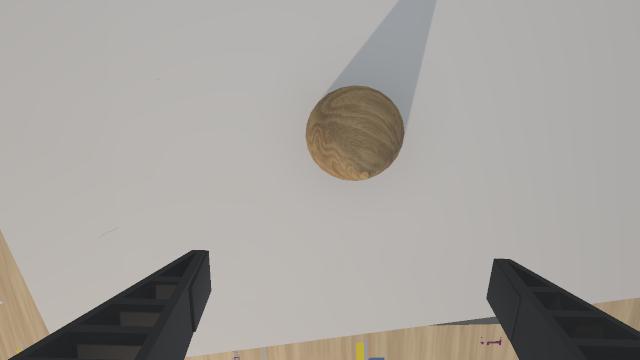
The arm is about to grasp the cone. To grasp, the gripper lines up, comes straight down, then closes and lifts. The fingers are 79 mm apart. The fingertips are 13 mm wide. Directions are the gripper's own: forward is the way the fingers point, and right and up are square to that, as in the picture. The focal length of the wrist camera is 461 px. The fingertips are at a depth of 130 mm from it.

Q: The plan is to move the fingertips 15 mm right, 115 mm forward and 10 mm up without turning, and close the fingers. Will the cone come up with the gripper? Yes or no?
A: No

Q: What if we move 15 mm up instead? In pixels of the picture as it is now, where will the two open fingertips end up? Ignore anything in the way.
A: (207, 224) and (498, 232)

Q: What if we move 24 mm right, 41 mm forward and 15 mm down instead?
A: (301, 246) and (510, 252)

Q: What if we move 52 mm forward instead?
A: (240, 197) and (444, 203)

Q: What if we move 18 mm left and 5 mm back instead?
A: (141, 279) and (431, 287)
